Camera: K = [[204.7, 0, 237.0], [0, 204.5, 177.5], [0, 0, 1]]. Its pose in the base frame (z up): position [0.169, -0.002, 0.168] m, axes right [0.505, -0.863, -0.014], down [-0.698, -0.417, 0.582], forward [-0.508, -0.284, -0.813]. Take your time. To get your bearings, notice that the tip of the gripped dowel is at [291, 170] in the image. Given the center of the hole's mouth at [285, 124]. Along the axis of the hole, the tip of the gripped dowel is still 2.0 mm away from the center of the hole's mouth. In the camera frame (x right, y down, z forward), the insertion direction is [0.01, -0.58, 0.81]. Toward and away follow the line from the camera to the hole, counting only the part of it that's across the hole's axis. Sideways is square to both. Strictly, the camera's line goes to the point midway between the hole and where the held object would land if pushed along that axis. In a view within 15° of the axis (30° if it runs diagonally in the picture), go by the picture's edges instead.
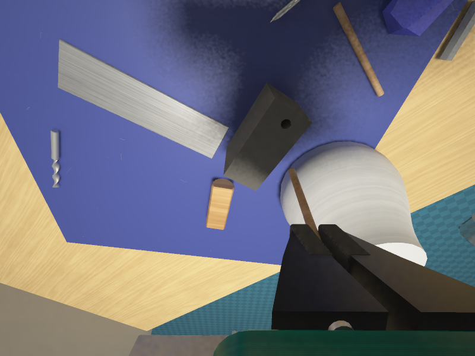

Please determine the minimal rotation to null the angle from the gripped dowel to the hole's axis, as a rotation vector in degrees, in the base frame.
[-2, 2, 0]

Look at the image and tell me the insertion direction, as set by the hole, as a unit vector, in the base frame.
[0.00, 0.00, -1.00]

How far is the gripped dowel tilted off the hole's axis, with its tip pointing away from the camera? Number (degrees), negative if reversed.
-2

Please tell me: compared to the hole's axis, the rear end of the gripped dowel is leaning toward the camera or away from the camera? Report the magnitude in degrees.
2° away

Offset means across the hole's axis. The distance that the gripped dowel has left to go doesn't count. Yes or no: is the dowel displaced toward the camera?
No

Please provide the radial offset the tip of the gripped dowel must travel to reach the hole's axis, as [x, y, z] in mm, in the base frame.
[24.4, 23.8, 0.0]

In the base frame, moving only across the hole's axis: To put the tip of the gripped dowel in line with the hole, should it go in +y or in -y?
+y

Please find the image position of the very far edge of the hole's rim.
[287, 128]

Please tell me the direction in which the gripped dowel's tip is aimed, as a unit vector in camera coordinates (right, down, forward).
[0.00, -0.61, 0.79]

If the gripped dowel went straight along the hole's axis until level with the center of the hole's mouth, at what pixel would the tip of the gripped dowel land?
[291, 169]
